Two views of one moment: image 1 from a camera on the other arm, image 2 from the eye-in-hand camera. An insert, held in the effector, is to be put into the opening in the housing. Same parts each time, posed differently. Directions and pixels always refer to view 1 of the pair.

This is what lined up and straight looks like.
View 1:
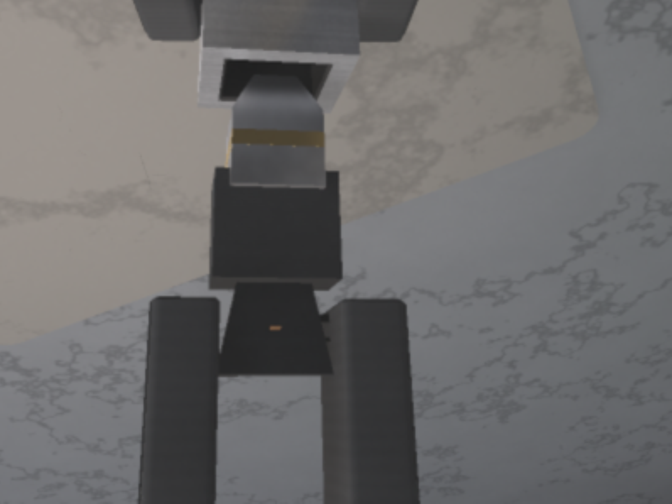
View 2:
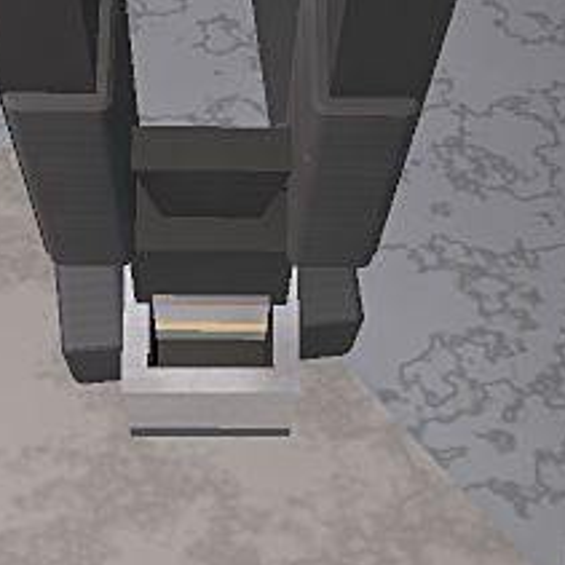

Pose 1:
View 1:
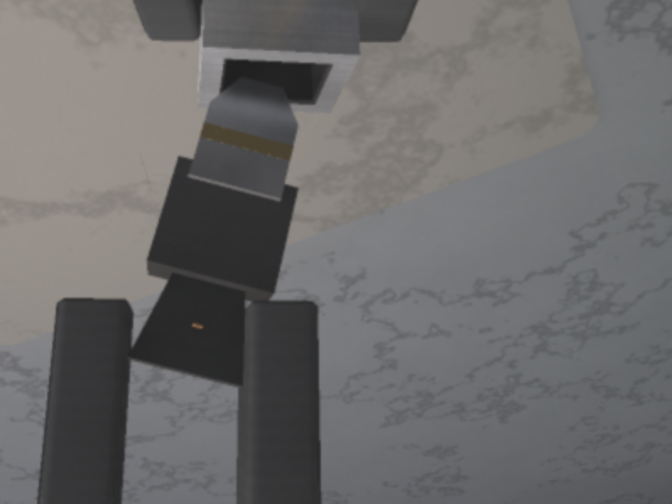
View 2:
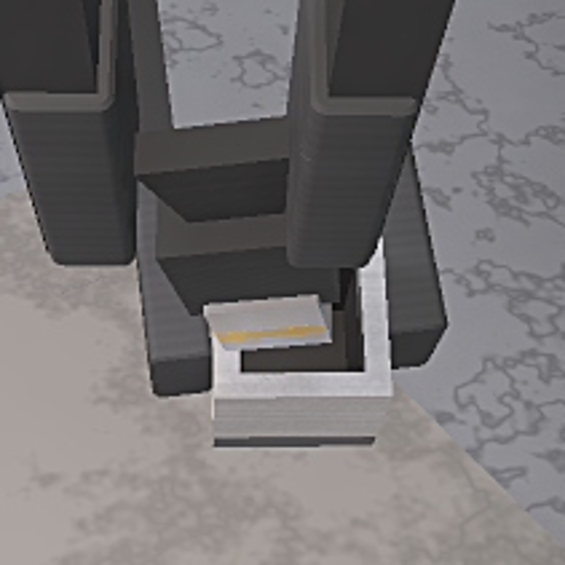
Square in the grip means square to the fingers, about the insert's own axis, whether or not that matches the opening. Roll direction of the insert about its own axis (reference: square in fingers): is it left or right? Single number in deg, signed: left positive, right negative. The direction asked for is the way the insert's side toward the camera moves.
0

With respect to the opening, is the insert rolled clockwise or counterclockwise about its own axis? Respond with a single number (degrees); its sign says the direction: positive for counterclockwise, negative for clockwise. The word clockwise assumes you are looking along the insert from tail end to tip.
-1

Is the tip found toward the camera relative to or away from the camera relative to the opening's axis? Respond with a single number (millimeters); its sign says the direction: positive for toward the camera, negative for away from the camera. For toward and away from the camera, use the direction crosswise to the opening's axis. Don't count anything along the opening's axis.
-0.9

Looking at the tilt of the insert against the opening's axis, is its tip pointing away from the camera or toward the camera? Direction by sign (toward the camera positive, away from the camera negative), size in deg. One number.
-2
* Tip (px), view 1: (260, 90)
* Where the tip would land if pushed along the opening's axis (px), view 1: (260, 85)
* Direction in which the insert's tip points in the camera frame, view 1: [0.22, -0.88, 0.42]

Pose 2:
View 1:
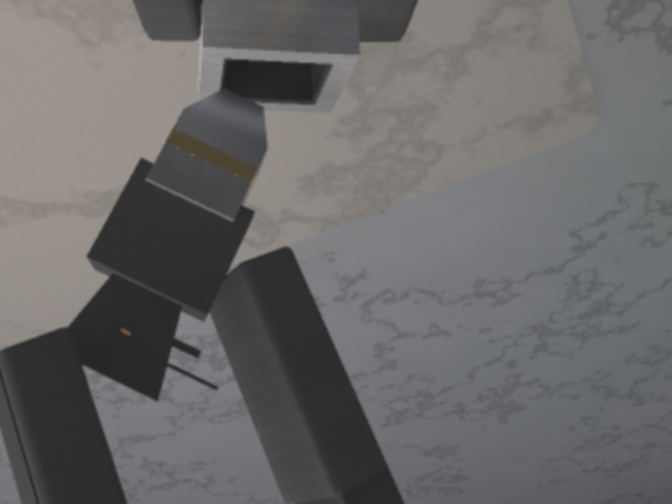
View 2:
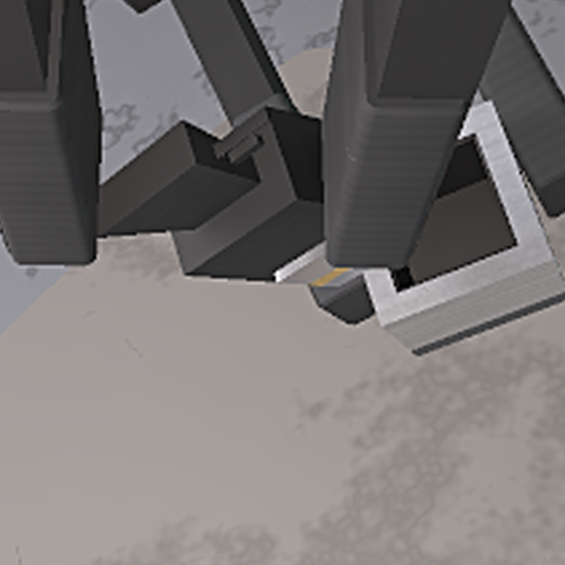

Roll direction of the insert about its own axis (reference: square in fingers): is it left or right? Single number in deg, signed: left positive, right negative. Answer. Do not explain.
24

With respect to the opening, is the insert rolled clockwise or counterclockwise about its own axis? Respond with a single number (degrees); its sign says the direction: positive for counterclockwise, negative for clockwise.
0

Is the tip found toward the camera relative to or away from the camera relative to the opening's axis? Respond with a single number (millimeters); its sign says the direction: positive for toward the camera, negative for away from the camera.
0.5

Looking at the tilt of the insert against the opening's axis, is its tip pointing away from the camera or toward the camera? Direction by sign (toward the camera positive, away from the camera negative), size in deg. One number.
-1
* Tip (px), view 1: (242, 105)
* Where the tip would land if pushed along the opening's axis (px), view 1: (242, 82)
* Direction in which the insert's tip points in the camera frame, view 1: [0.40, -0.83, 0.39]

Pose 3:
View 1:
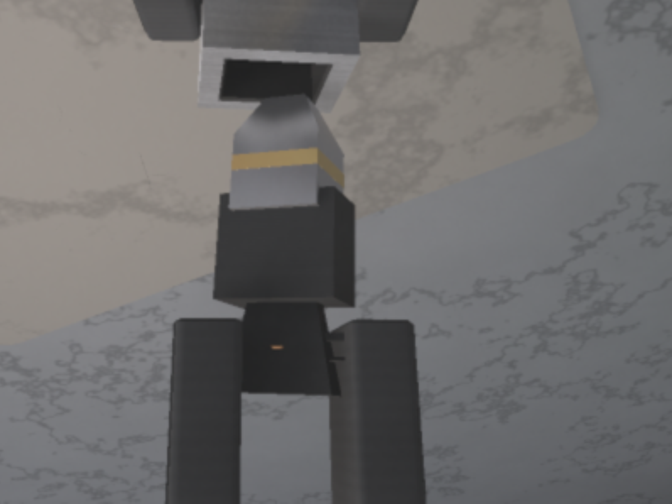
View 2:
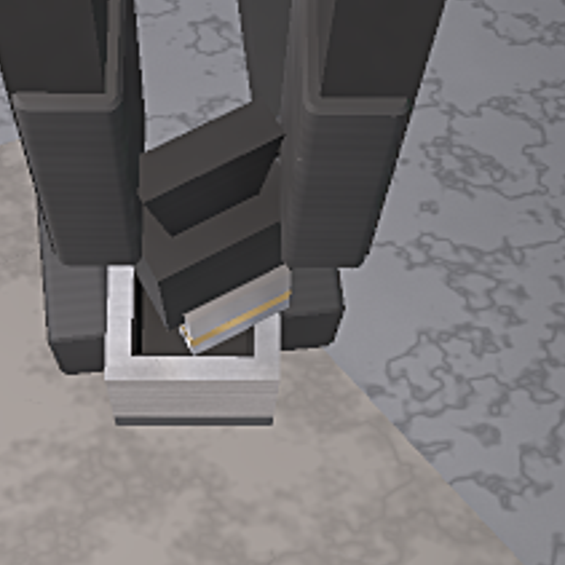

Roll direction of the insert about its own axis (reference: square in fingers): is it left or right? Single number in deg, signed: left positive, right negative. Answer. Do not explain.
28

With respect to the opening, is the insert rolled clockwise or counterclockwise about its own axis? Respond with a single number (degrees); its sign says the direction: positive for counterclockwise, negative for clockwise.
28

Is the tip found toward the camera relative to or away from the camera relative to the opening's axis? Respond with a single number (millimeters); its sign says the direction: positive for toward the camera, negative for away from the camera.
-2.8

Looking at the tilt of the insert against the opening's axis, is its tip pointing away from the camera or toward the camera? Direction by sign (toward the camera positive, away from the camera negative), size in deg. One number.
0
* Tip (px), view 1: (291, 103)
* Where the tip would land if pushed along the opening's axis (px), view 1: (291, 89)
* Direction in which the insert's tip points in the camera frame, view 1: [0.04, -0.92, 0.38]

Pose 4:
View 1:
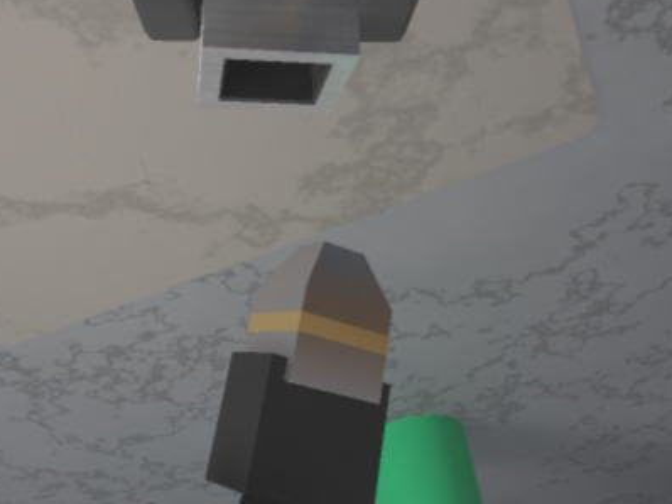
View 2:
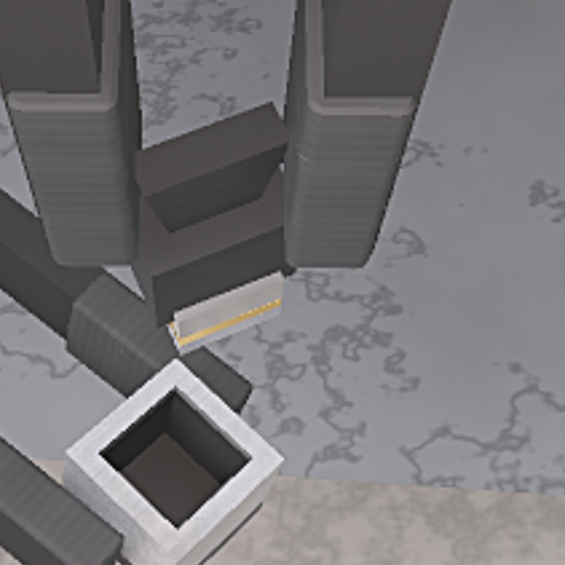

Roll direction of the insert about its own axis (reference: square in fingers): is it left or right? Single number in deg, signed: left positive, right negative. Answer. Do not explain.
24

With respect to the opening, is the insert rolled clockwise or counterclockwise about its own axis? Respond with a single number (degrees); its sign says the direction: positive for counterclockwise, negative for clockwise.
-22

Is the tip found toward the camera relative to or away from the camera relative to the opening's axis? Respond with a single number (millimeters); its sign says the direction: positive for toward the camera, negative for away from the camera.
5.0

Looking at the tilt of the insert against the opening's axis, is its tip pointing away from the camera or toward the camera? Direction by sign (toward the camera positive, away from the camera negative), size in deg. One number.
-1
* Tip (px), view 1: (331, 250)
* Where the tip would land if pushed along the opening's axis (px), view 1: (325, 70)
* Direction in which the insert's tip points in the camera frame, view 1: [0.19, -0.90, 0.40]

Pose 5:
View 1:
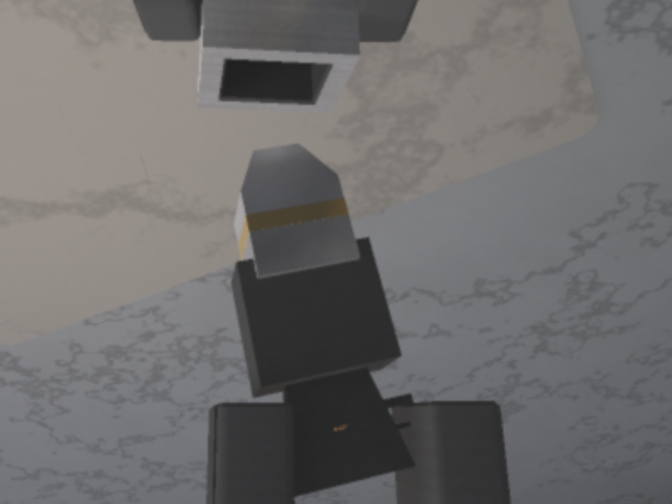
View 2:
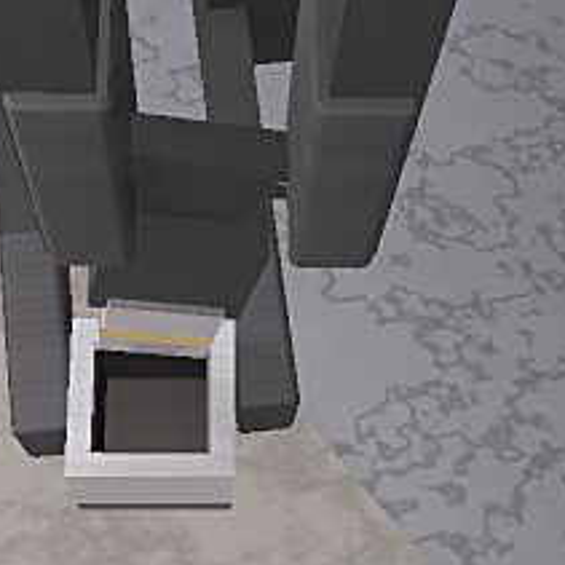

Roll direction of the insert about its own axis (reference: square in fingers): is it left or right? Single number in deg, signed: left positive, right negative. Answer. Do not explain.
1

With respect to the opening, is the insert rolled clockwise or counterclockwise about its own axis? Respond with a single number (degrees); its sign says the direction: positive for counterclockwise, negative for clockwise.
0

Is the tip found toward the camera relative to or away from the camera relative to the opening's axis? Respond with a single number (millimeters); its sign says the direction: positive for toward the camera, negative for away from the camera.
5.6

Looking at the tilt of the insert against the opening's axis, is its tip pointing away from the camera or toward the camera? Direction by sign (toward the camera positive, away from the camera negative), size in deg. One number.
-4
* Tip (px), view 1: (273, 156)
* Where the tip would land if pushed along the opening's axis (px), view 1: (273, 69)
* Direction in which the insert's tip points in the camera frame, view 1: [-0.22, -0.87, 0.43]
